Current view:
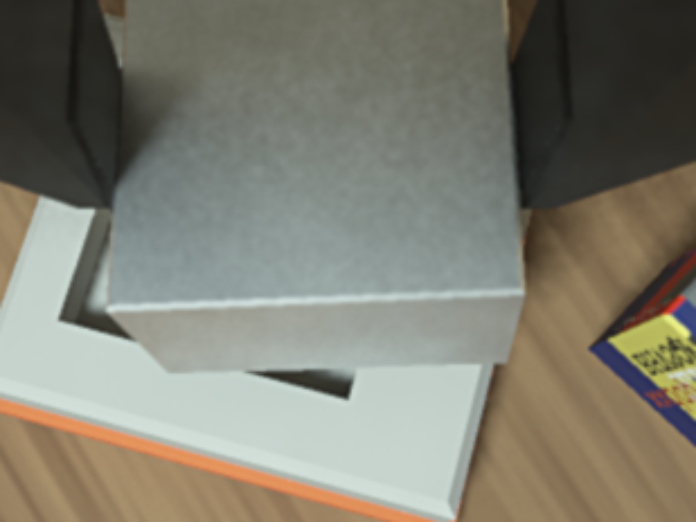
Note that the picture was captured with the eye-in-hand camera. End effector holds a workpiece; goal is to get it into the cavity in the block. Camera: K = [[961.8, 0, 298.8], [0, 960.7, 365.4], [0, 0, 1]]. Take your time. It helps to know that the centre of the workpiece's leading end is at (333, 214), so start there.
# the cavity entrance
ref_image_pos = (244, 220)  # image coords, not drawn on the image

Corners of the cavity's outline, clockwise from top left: (147, 54), (424, 125), (348, 400), (57, 320)
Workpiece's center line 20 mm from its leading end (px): (314, 135)
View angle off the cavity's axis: 20°
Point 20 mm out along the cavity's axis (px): (233, 163)
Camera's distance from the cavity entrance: 13.8 cm
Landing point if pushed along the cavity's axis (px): (331, 248)
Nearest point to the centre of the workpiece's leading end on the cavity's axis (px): (237, 183)

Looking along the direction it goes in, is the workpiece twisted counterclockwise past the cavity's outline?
Yes.

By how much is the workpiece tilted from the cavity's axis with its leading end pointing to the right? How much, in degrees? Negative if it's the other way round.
+7

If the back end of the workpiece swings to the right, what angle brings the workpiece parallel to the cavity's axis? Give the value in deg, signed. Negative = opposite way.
+7

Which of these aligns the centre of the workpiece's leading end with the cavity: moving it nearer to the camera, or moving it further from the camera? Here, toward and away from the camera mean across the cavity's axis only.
Further

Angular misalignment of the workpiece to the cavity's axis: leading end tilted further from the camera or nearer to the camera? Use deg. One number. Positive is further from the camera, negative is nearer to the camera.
-5

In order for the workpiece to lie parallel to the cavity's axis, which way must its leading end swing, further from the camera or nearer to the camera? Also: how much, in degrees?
Further, 5°
